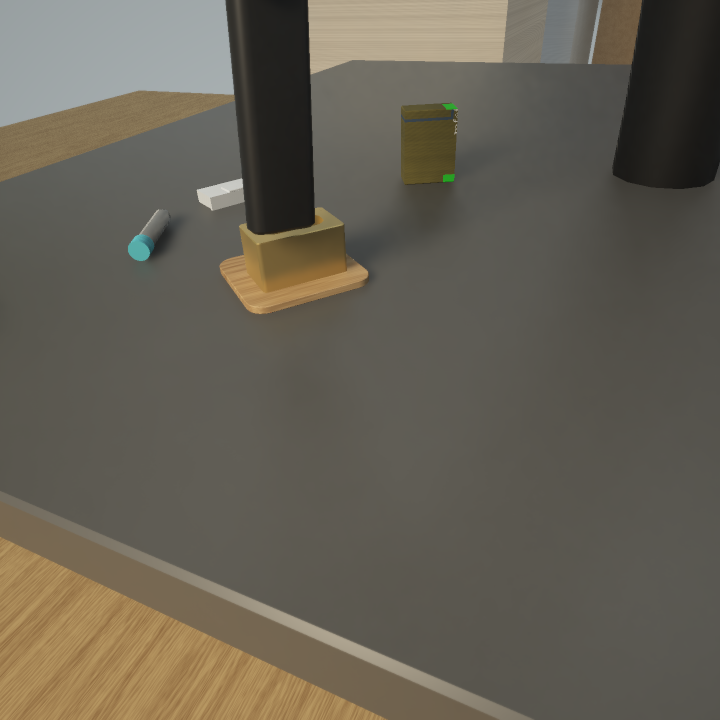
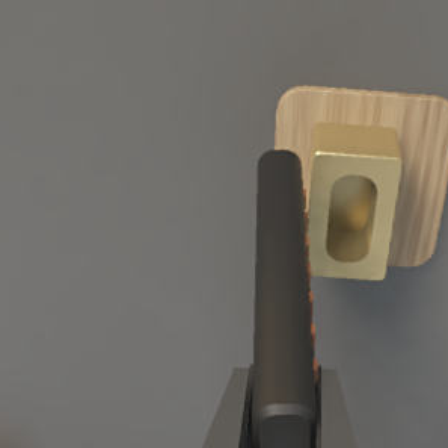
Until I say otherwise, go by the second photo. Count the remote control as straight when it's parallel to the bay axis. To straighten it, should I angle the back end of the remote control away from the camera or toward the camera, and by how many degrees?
Toward the camera, 5.1 degrees
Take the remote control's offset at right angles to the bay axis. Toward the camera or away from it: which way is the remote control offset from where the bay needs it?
Toward
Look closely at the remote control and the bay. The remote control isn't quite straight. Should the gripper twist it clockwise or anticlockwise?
clockwise
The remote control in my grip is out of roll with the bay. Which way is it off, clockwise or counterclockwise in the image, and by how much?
Counterclockwise, by 3.5°.
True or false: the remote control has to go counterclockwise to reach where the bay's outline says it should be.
False.
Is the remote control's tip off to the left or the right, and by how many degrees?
The left, 2.8°
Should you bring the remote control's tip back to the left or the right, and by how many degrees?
The right, 2.8°
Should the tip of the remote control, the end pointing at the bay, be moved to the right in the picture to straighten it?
Yes
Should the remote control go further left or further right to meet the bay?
right
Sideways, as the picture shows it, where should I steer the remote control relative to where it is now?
Further right
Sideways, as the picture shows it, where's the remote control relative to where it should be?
Too far left
